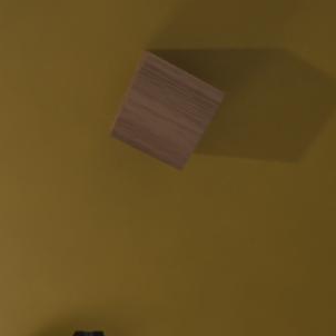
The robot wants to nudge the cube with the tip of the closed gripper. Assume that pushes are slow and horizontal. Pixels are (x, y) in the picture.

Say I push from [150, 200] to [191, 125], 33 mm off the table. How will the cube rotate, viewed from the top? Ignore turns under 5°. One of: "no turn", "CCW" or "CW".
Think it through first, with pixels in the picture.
In the picture, it goes mostly up.
The center of mass is at [162, 108].
The push's line passes right of the center of mass.
Pushing up, right of the center of mass, turns it counterclockwise.
Answer: CCW
